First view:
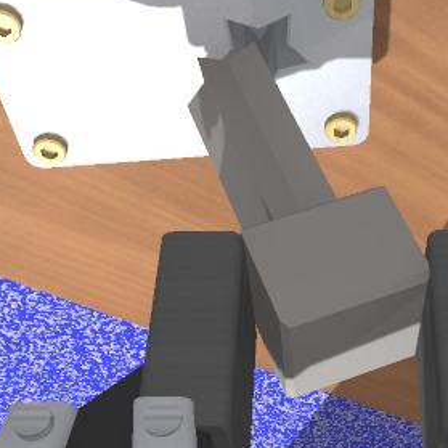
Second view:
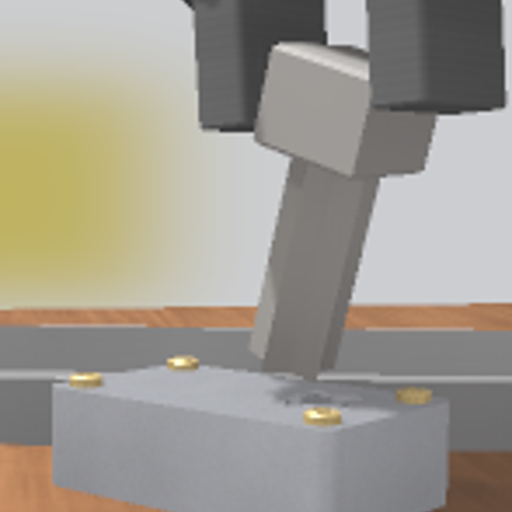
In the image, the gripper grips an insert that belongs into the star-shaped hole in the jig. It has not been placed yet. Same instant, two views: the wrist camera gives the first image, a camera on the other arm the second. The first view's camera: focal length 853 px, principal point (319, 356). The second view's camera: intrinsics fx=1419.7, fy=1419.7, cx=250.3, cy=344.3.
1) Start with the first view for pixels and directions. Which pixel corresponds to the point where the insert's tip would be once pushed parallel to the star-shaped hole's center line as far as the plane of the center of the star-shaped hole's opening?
(228, 59)
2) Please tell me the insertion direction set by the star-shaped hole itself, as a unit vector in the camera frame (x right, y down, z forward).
[-0.08, -0.84, 0.54]
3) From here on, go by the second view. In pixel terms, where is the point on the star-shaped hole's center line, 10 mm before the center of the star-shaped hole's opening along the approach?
(317, 343)
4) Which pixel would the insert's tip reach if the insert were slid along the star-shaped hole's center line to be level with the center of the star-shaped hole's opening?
(290, 395)
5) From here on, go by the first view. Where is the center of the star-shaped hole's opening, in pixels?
(260, 55)
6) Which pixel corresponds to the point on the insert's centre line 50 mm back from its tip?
(340, 307)
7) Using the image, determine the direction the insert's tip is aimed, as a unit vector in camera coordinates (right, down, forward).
[-0.37, -0.80, 0.47]
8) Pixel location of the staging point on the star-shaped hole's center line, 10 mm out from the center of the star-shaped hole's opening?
(263, 93)
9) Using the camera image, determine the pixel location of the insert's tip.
(229, 81)
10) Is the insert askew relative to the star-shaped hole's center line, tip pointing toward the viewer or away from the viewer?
toward
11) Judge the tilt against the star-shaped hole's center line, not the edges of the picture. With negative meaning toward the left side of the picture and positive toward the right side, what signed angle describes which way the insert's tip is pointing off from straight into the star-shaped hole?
-17°
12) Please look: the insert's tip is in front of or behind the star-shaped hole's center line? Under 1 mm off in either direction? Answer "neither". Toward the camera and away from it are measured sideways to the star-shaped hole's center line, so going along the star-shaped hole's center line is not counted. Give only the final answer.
neither
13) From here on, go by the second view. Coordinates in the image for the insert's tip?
(290, 364)
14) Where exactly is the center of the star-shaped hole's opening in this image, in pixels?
(316, 398)
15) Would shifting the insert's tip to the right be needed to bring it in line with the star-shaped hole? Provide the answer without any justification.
yes
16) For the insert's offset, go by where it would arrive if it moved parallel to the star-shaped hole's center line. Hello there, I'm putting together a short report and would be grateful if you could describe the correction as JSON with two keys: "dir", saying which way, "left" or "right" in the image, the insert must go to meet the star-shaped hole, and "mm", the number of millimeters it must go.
{"dir": "right", "mm": 5}
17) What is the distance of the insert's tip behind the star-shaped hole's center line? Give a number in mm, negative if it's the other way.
3
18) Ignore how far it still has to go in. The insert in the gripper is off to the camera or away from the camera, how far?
Away from the camera, 3 mm.
